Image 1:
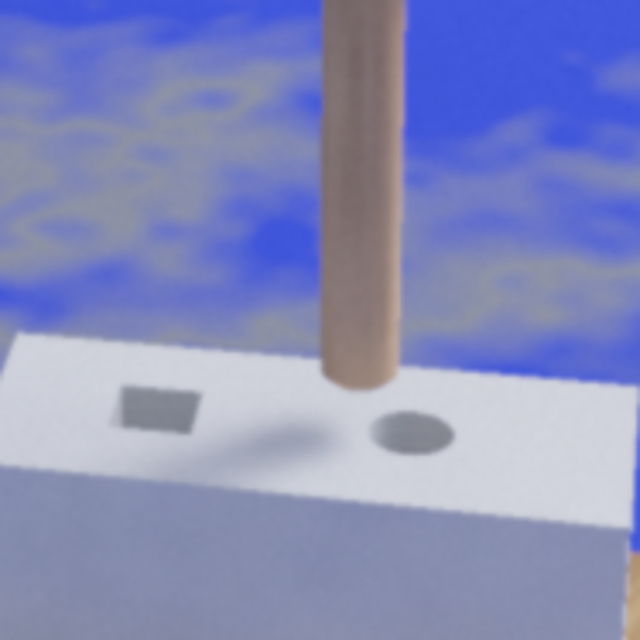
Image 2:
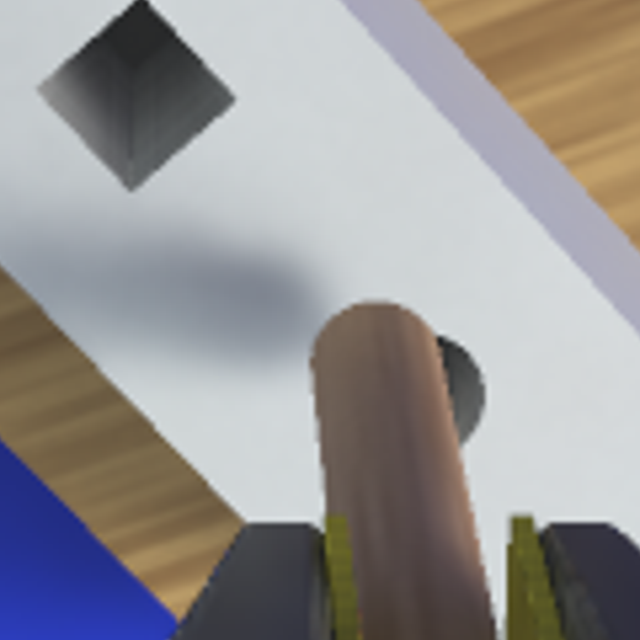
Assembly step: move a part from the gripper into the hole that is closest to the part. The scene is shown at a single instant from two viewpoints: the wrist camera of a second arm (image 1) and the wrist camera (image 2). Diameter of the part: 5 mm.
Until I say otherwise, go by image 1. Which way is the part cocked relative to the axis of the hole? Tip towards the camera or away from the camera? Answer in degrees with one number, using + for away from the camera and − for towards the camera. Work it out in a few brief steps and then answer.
If it were straight, the part would be seen about 59° from end-on
It's seen about 59° from end-on
Its back end leans 59 - 59 = 0°
=> 0
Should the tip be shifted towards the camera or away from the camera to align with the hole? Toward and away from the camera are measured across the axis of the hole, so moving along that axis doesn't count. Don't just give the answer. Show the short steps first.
Image 1: tip at (358, 377), hole at (411, 433)
Image 2: tip at (374, 357), hole at (415, 397)
Let g be the gap along the axis, d the offset away from image 1's camera, and s the offset to the right in image 1
s ≈ -3.3 mm
In image 1 it looks 3.4 mm out along the axis: 0.85 g + 0.53 d = 3.4
In image 2 it looks -1.3 mm across the axis (right is positive): 0.81 d + 0.58 s = -1.3
Solving: g = 3.5 mm, d = 0.8 mm
=> Towards
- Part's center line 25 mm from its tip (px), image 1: (362, 27)
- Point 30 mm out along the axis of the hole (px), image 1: (419, 11)
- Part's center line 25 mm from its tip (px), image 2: (413, 607)
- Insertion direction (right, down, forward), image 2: [0.00, -0.39, 0.92]
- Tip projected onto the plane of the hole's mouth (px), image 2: (369, 328)
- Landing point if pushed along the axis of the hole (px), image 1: (358, 424)
